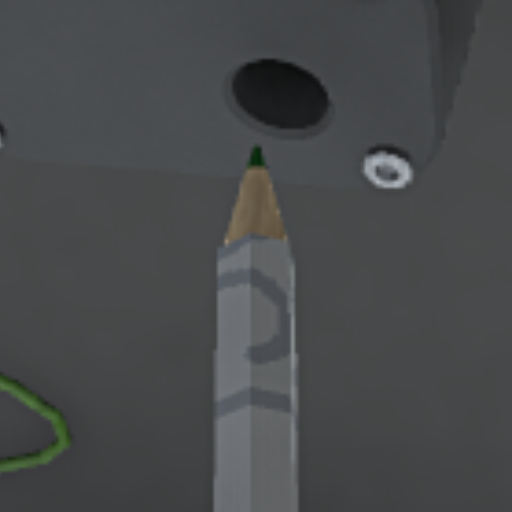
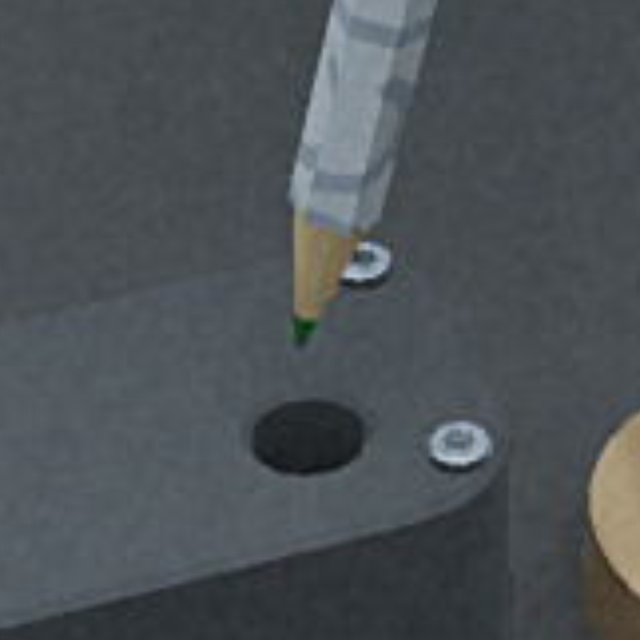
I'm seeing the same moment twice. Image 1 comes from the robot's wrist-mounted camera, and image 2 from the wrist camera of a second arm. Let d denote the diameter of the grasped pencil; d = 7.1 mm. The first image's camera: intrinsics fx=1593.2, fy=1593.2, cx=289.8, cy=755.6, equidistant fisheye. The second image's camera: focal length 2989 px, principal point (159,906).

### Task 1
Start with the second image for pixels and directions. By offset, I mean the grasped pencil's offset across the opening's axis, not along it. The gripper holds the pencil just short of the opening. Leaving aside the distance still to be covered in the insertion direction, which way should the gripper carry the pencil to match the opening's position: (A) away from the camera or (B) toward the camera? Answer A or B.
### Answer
B

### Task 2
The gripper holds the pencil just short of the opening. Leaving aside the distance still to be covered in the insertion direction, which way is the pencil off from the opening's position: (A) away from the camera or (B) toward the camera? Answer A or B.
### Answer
A

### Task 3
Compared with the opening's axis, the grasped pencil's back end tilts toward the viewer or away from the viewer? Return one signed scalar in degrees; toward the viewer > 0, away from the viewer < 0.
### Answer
-1

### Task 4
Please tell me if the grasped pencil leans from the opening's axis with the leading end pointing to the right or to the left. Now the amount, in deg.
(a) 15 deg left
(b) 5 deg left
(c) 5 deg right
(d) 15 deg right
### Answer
a
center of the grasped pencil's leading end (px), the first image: (256,148)
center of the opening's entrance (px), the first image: (278,100)
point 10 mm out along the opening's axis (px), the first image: (250,175)
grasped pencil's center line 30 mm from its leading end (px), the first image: (256,423)
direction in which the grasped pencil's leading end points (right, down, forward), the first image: [-0.01, -0.94, 0.34]
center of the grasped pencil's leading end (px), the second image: (299,345)
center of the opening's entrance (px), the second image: (308,430)
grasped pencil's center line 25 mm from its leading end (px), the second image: (368,68)
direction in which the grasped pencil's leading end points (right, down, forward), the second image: [-0.16, 0.67, 0.73]
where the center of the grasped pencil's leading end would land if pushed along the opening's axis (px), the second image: (305,421)
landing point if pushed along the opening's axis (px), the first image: (277,91)
